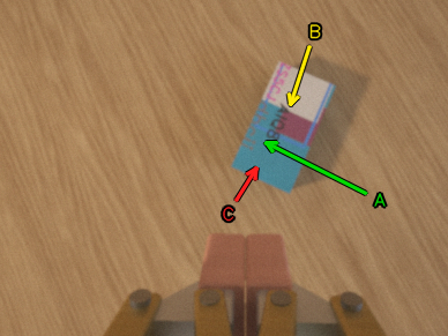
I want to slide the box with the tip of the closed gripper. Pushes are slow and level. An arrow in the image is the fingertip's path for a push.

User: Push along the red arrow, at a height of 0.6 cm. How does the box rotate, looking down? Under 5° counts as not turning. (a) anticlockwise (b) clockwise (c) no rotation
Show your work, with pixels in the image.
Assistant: The push goes from (236, 199) to (256, 168).
In the image, it goes mostly up.
The center of mass is at (282, 128).
The push's line passes through the center of mass.
Pushing up, through the center of mass, slides it with almost no turn.
Answer: c
